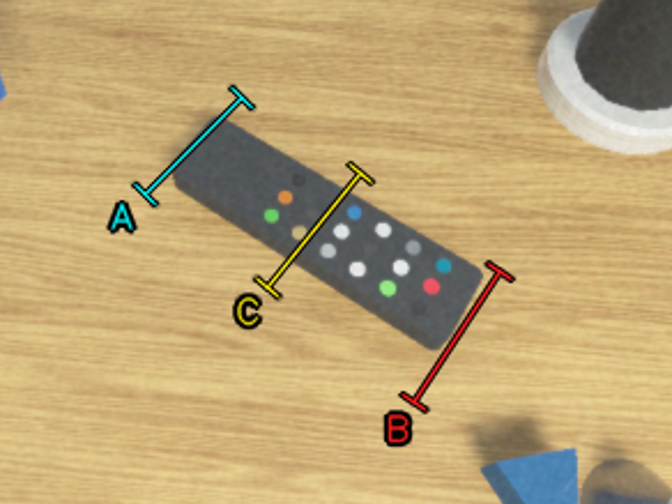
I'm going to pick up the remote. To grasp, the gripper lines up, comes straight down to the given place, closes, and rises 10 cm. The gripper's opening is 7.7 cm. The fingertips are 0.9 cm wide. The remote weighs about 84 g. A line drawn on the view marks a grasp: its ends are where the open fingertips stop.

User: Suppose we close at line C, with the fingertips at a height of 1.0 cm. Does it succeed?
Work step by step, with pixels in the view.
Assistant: Open fingertips: [267, 287] and [360, 173]
Way in: clear.
The fingers overlap it by 0.7 cm from their tips.
Width at the pads: 4.1 cm
Once gripped, the pads press on it head-on.
Weight: about 84 g
Center of mass: [318, 225], 0.1 cm horizontally from the middle of where it's gripped
The pads can hold that.
Answer: Yes.
